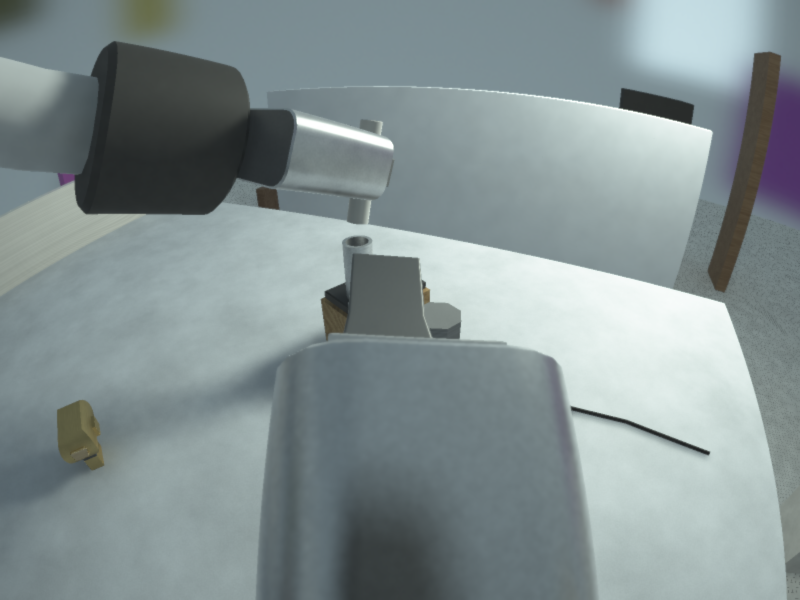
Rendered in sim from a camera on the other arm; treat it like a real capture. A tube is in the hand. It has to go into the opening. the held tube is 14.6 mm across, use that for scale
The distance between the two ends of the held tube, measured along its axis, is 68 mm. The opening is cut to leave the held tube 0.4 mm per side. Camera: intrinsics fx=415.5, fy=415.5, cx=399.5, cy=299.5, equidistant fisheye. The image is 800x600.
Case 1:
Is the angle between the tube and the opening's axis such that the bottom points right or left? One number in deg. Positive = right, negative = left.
-10
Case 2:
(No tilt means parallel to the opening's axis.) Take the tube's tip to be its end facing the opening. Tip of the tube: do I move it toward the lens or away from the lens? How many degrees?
Away from the lens, 10°
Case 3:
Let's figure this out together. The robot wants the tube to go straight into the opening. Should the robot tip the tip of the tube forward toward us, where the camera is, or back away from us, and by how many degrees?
Back away from us, 10 degrees.
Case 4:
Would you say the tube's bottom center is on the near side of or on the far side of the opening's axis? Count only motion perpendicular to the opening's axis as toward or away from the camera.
Far side
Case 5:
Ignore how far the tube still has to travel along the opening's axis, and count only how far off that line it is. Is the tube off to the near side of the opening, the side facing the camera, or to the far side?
far
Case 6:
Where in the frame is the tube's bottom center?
(357, 222)
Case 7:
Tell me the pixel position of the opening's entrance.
(357, 241)
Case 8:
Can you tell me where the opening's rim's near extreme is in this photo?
(357, 246)
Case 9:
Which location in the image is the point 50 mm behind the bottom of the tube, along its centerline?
(367, 148)
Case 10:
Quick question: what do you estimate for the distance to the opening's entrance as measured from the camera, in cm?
27.7 cm
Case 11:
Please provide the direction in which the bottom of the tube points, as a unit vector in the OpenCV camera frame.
[-0.15, 0.92, 0.37]
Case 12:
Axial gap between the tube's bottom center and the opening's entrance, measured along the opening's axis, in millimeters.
10 mm
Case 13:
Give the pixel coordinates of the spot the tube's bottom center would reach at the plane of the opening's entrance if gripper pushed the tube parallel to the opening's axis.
(358, 236)
